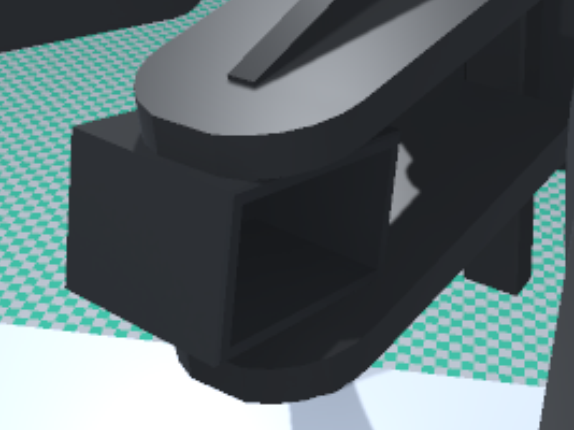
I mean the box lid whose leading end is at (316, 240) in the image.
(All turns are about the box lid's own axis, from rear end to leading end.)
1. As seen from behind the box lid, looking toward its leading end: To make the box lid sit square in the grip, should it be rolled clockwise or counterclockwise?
Clockwise

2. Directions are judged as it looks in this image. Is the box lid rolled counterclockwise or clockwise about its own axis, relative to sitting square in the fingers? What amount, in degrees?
15° clockwise
